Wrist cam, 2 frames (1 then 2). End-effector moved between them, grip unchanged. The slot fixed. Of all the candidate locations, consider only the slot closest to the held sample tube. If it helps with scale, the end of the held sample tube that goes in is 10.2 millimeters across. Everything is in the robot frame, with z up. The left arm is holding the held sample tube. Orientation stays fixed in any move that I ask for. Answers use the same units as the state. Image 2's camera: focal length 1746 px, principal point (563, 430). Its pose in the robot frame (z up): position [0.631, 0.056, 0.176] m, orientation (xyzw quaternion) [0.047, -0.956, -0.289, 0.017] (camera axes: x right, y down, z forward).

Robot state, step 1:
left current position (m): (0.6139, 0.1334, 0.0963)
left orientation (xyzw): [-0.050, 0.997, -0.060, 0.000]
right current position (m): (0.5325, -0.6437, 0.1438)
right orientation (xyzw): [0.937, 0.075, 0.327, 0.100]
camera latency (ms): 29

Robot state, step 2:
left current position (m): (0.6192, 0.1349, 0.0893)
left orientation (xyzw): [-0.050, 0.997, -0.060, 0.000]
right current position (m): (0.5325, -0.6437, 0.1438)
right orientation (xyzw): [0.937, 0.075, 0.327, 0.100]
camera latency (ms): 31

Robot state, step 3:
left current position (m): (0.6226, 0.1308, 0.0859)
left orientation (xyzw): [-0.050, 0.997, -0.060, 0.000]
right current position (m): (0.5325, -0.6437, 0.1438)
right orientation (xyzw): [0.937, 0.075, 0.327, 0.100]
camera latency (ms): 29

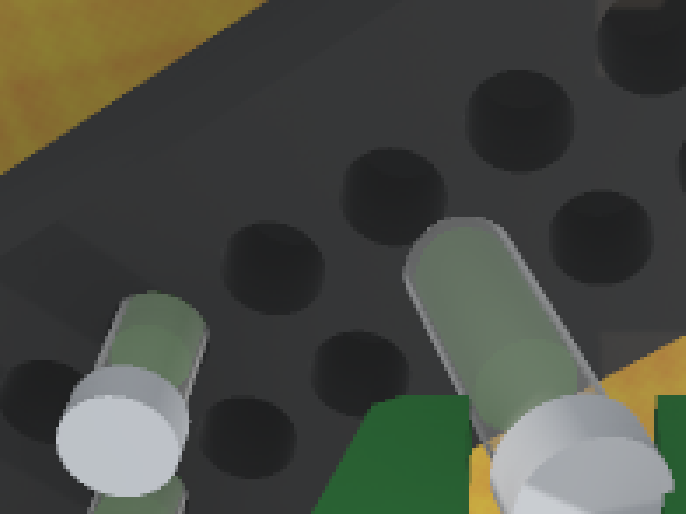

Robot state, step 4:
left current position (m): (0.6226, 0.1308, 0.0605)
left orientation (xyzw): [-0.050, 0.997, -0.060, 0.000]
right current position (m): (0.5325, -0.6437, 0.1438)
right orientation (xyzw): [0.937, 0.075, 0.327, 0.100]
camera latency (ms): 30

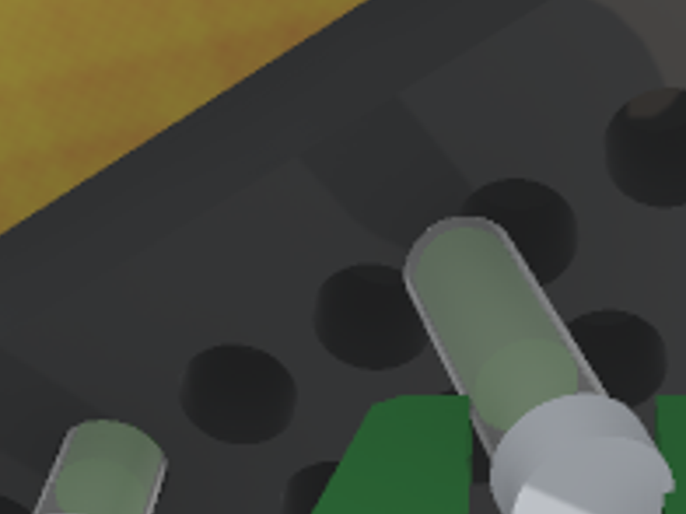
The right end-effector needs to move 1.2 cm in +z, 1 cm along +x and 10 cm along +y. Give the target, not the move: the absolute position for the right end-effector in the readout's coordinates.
(0.5425, -0.5437, 0.1558)
